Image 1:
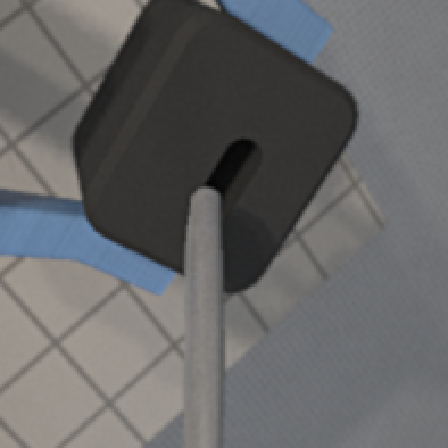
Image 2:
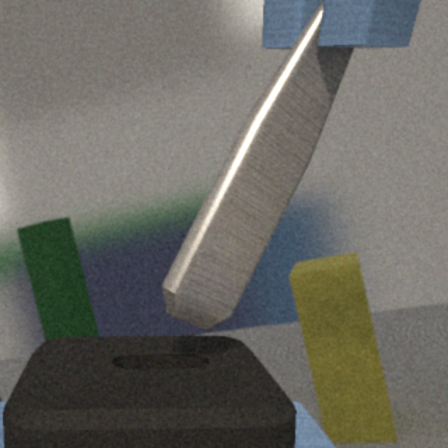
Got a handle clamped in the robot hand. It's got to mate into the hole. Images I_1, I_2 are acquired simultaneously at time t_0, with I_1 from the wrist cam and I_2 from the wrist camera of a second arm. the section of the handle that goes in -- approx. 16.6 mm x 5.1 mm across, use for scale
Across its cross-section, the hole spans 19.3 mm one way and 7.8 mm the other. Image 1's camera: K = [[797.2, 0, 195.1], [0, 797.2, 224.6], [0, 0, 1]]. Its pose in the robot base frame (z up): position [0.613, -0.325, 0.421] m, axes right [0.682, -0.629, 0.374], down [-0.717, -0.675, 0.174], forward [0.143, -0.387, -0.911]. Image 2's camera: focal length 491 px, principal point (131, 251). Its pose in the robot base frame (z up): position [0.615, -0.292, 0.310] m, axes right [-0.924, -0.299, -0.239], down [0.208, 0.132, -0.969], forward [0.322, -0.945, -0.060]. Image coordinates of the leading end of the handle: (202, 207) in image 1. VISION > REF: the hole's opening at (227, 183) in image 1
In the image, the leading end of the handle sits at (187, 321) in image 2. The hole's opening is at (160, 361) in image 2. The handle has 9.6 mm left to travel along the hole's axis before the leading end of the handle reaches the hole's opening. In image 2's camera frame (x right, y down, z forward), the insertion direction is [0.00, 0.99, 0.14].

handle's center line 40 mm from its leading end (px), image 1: (203, 398)
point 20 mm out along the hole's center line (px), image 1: (254, 218)
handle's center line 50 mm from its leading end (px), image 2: (313, 72)
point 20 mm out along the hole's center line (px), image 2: (161, 260)
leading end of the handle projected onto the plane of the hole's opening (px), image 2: (187, 370)
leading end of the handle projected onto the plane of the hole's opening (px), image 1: (192, 191)

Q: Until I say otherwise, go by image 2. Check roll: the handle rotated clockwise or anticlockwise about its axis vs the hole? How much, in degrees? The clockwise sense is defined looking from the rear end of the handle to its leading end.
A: anticlockwise, 28°

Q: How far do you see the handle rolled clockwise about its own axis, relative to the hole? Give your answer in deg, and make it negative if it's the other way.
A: -28

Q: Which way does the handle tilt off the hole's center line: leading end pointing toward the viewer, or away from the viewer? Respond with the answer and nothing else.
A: toward

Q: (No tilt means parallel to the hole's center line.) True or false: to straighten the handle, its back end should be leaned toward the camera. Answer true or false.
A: true

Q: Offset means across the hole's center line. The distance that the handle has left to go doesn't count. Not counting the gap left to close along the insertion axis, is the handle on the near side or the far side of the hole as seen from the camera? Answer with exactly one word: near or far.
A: near

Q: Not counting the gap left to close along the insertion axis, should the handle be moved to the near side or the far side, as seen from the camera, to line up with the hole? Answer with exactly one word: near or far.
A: far

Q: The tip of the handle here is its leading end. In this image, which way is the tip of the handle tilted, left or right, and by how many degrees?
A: Left, 26 degrees

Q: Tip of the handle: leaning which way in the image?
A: Left
